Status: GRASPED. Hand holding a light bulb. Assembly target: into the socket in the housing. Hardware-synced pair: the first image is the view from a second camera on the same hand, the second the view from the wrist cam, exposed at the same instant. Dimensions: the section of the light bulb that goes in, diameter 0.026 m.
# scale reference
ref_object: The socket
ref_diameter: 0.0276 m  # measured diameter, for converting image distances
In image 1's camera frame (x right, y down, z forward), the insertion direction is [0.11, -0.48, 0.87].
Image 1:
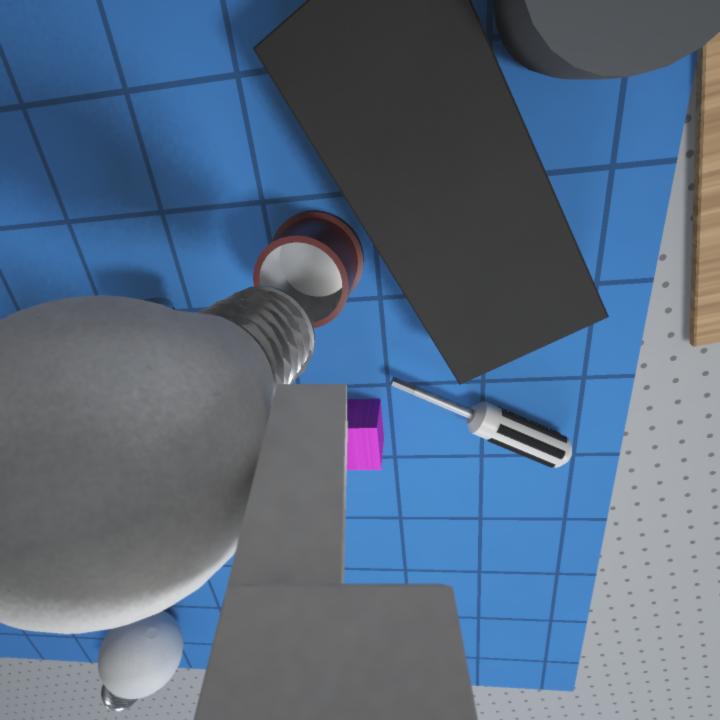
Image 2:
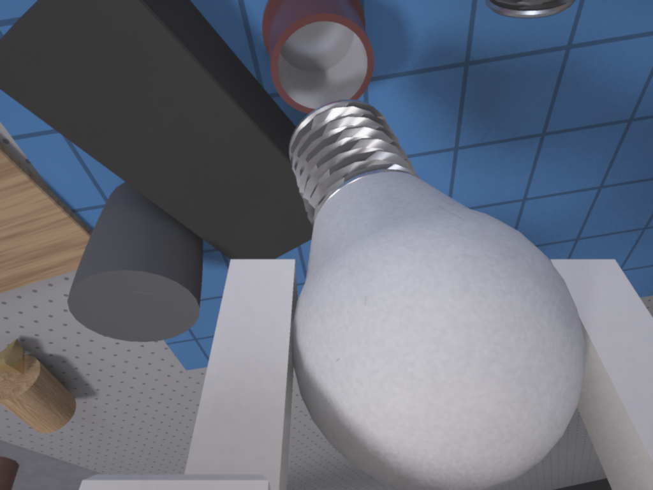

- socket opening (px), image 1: [300, 284]
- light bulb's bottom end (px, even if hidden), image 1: [270, 333]
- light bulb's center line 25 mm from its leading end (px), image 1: [218, 372]
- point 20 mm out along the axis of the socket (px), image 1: [285, 307]
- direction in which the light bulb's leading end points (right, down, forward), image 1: [0.27, -0.39, 0.88]
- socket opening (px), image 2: [322, 68]
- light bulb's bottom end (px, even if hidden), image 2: [337, 142]
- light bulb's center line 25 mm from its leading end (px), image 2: [370, 214]
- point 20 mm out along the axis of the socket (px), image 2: [330, 102]
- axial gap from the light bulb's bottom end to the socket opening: 38.6 mm
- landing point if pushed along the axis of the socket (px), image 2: [320, 69]
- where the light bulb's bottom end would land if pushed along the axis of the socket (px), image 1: [302, 283]
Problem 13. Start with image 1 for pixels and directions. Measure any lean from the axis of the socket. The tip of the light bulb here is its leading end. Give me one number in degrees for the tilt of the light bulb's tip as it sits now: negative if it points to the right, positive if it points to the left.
-9.2°
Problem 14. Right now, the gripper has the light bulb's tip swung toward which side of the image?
Right
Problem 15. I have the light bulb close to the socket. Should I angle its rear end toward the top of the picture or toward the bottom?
Bottom
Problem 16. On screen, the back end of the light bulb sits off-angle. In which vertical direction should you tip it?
Down
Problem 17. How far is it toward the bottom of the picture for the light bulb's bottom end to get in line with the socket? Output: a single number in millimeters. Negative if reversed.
0.4
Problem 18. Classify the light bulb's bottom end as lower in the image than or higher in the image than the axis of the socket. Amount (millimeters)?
0.4 mm higher
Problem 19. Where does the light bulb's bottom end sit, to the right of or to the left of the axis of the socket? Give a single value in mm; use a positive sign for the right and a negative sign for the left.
0.7
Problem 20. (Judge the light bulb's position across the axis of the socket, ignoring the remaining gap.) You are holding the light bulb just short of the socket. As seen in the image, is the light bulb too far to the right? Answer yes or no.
Yes
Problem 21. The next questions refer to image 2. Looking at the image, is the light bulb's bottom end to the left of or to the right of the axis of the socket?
left
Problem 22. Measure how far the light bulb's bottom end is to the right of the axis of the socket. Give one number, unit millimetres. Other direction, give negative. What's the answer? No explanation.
-0.7
